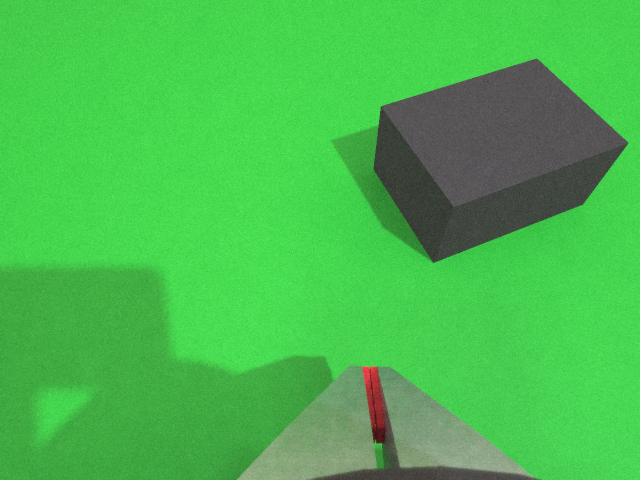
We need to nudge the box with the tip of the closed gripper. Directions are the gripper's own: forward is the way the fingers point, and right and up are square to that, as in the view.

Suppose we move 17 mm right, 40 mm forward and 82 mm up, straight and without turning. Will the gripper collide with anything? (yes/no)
no

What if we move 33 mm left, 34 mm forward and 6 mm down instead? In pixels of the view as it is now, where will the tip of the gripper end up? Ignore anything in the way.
(266, 330)

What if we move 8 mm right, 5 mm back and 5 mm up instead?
(403, 369)

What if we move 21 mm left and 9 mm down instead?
(290, 400)

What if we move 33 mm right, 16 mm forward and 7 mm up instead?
(477, 325)

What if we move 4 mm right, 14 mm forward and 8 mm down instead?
(379, 370)
